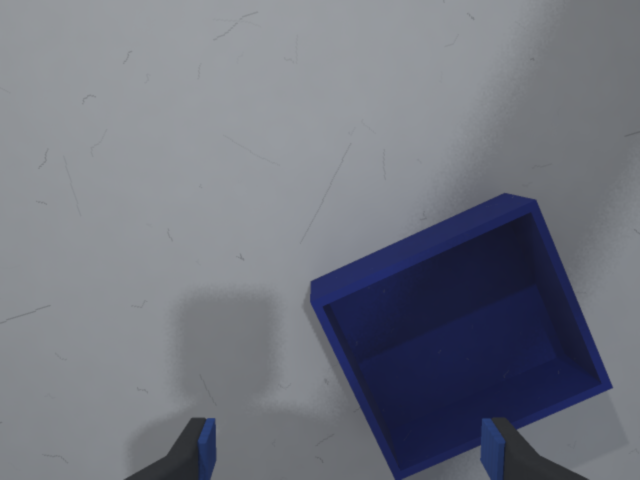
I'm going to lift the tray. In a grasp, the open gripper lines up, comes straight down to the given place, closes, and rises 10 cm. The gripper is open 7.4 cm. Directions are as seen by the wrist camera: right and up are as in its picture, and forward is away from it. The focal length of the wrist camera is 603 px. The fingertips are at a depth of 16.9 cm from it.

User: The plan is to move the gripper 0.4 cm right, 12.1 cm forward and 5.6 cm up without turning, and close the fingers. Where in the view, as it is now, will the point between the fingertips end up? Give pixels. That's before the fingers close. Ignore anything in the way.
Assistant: [345, 239]

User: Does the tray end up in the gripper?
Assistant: No.

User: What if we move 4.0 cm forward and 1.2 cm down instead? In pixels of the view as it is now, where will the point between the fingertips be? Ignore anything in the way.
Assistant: [343, 436]

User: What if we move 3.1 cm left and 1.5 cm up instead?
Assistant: [236, 386]
